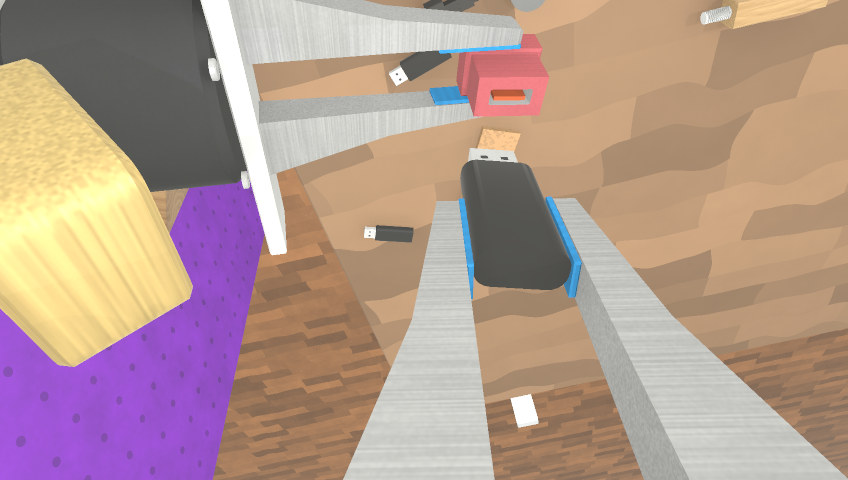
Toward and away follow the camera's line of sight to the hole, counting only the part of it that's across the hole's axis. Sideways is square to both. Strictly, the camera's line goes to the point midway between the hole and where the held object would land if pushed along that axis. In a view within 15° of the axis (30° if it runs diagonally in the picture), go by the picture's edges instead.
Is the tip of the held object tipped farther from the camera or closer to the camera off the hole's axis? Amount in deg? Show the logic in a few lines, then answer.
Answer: If it were straight, the held object would be seen about 41° from end-on
It's seen about 25° from end-on
Its rear end leans 41 - 25 = 16° closer to the camera, so its tip points farther from the camera
Answer: 16 degrees farther

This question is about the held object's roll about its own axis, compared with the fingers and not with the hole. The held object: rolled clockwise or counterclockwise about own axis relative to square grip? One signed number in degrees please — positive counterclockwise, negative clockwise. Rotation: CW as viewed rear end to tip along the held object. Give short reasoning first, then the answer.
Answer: Across its tip, its midline runs from (468, 155) to (512, 158)
Square in the fingers, that would run from (468, 157) to (512, 156)
So it's rolled about 6° clockwise
Answer: -6

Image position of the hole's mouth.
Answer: (510, 97)

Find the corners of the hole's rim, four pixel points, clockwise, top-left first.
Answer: (491, 89), (533, 89), (529, 104), (488, 105)

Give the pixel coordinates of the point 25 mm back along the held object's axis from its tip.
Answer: (502, 201)

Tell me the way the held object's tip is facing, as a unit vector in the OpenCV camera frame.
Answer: [0.00, -0.55, 0.84]

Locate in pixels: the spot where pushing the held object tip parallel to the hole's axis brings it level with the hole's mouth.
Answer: (476, 111)
